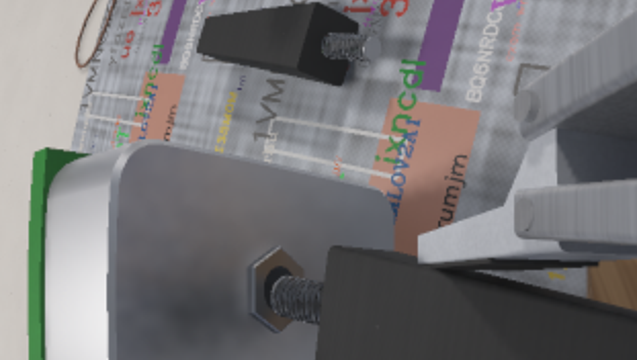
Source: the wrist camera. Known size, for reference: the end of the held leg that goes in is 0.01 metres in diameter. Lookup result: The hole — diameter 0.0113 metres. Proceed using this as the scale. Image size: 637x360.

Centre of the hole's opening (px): (280, 289)
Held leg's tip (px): (283, 295)
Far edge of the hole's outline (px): (296, 289)
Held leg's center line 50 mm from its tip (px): (478, 336)
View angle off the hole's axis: 46°
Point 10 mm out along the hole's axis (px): (311, 289)
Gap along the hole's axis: 3.0 mm
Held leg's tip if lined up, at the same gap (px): (289, 289)
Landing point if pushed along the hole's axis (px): (274, 295)

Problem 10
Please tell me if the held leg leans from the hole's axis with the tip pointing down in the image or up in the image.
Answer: Up

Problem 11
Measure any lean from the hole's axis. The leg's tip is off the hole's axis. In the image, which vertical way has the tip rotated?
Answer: Up

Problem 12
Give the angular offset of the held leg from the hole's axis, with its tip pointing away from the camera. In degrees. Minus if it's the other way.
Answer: -3

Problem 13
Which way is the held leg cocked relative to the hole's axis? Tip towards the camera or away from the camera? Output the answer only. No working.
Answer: Towards

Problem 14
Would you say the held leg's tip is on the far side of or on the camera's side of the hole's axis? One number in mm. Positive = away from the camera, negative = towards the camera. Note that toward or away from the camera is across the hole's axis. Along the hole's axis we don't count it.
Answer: -2.1

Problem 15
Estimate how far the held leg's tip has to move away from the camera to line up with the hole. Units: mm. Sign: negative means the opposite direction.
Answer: +2.1
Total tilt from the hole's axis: 9°
